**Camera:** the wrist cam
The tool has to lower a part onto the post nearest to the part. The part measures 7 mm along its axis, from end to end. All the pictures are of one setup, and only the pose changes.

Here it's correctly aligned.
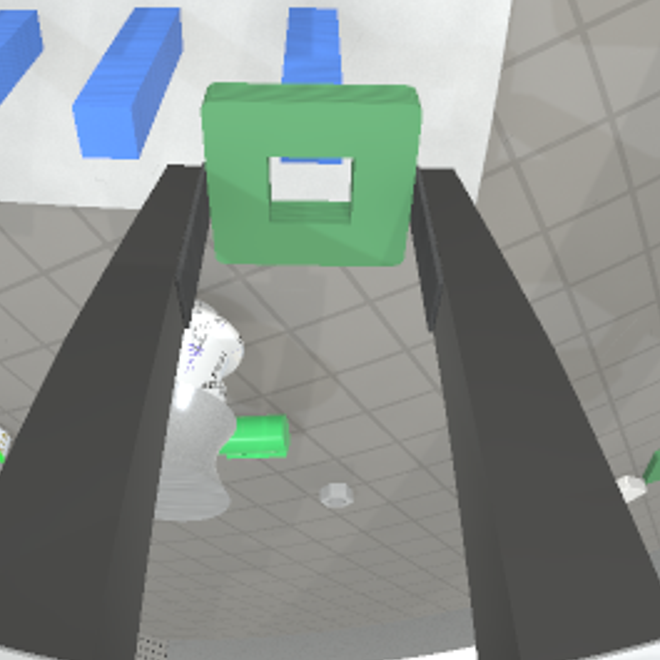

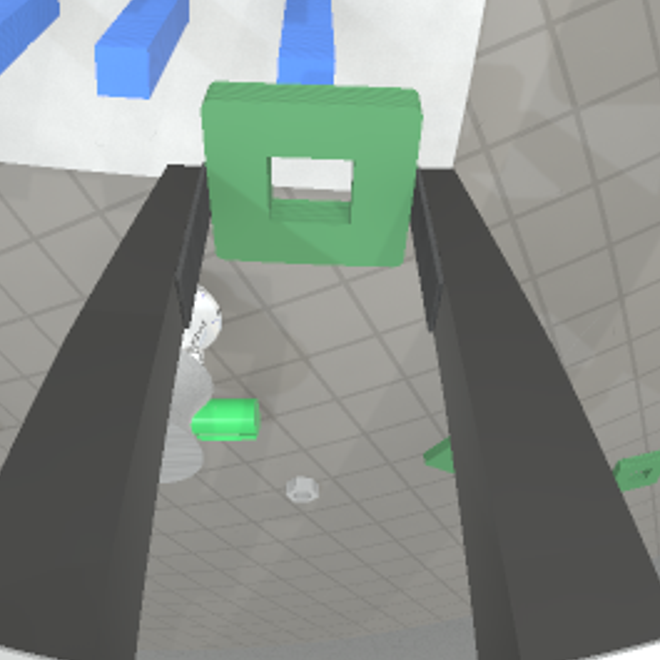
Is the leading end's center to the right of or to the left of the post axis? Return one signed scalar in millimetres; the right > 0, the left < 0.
1.7

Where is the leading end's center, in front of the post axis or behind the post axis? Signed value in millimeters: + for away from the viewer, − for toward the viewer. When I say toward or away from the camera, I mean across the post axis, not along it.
2.2

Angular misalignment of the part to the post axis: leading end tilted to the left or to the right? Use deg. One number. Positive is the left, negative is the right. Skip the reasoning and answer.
-3

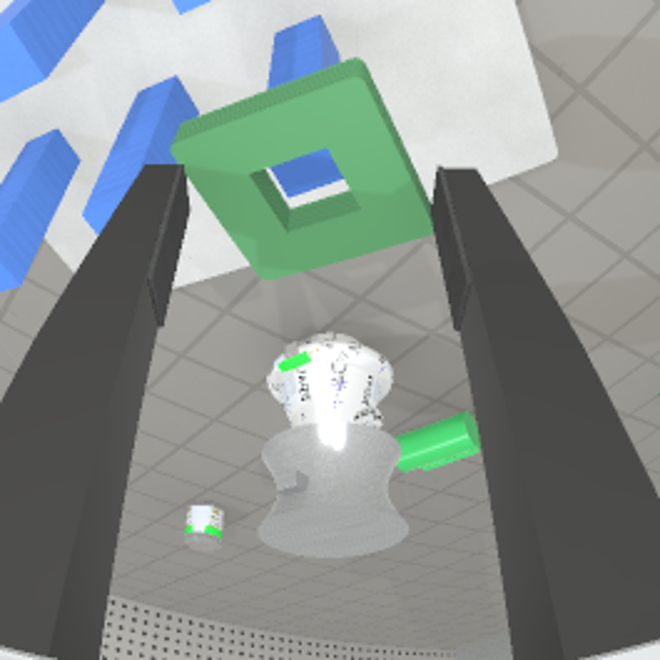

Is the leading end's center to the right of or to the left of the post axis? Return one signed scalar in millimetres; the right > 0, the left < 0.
0.8

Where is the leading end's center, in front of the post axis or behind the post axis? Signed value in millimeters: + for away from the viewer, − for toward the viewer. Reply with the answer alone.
-0.5

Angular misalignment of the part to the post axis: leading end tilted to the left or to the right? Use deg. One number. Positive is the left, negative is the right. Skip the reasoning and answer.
-3

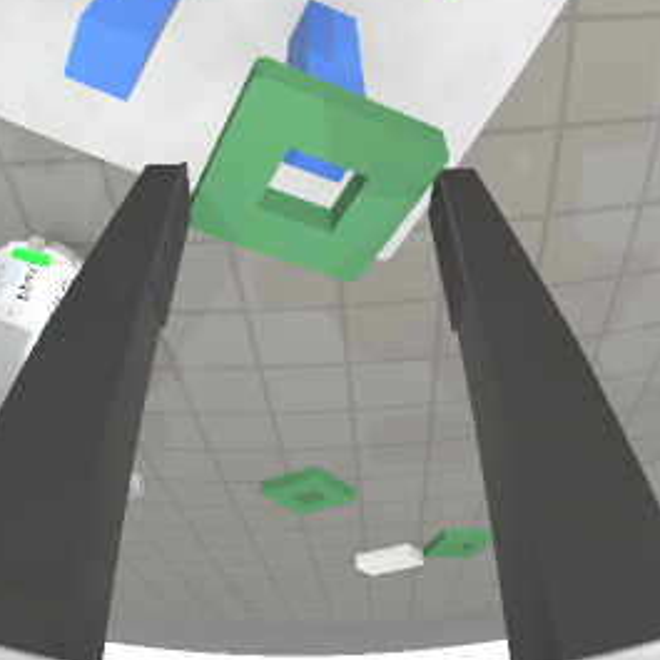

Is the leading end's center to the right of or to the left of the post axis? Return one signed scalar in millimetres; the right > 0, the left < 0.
-2.1

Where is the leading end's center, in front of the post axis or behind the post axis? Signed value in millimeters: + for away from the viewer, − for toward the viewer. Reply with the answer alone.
4.3

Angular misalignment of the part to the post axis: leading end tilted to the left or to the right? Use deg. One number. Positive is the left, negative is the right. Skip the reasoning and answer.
-1

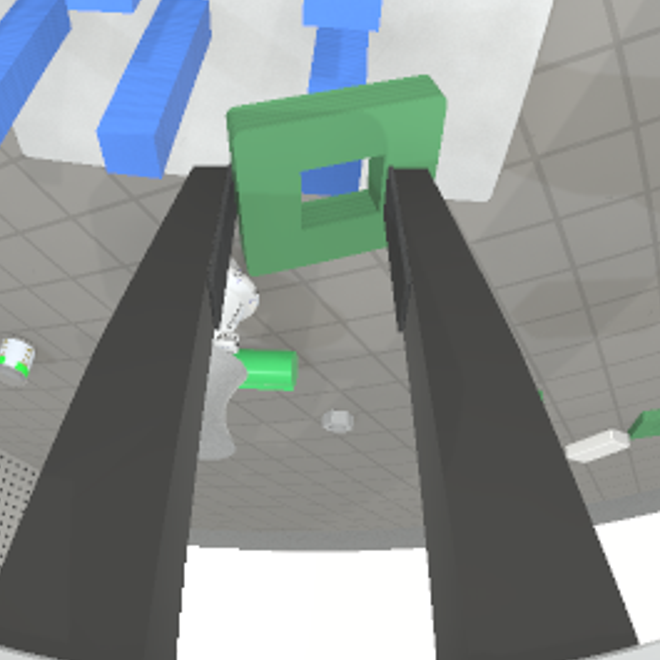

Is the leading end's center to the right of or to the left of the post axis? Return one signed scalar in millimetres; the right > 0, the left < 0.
0.2

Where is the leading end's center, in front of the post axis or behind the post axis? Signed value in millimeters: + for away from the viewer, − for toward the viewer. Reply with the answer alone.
-10.2

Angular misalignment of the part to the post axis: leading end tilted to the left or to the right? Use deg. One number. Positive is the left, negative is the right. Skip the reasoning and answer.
21

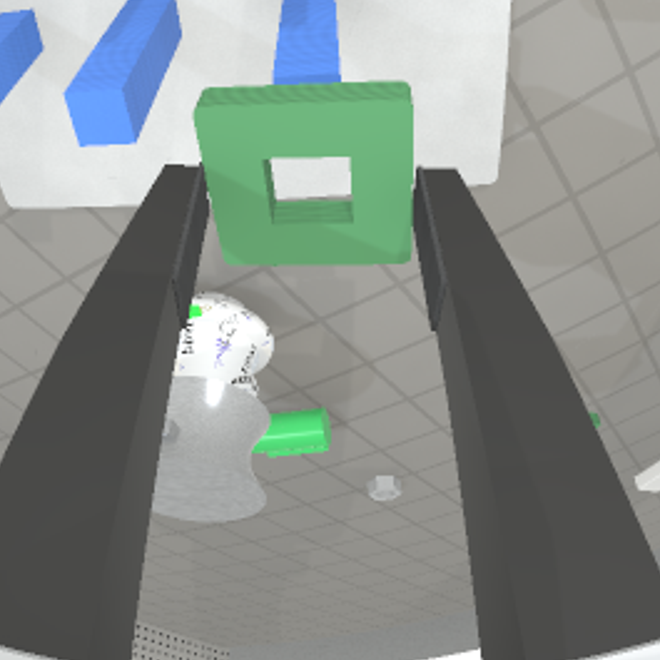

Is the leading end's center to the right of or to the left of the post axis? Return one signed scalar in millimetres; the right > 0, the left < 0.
0.7

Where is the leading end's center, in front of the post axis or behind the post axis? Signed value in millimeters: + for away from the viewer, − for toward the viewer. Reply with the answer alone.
8.1

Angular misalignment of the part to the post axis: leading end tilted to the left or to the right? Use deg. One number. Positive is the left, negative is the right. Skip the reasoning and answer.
-3

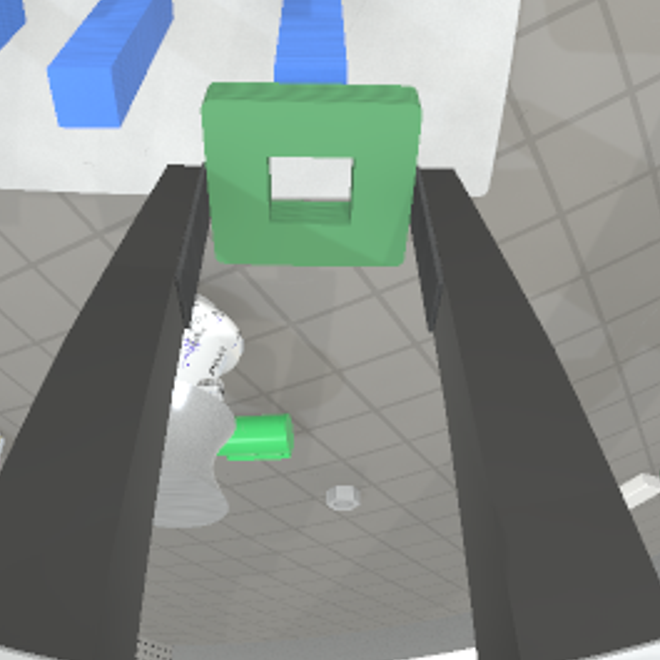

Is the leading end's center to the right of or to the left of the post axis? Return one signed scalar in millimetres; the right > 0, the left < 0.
0.3

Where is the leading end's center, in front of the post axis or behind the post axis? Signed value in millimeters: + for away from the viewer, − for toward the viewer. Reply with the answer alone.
13.2

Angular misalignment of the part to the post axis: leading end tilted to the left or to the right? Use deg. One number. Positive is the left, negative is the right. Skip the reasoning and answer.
-1

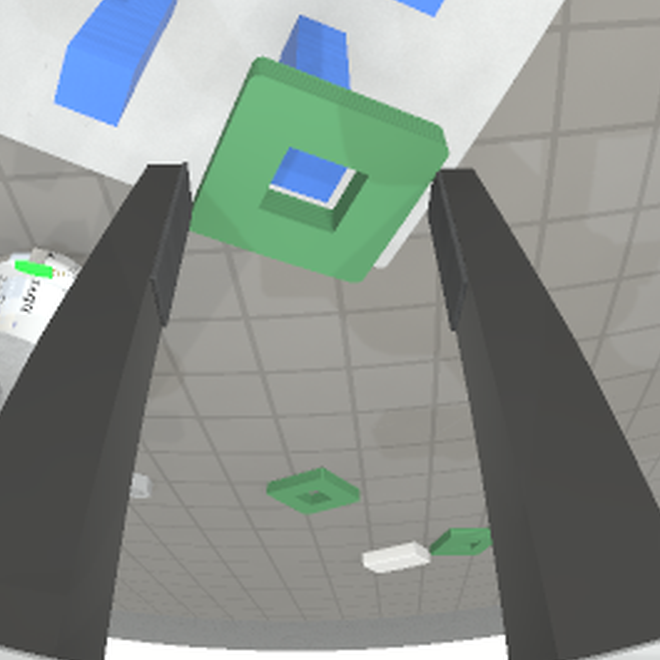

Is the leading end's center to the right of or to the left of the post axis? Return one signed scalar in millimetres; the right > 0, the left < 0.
0.5

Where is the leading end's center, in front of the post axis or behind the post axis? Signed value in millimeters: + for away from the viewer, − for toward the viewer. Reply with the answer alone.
0.0

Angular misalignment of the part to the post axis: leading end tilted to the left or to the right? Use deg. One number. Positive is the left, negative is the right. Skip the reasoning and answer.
0
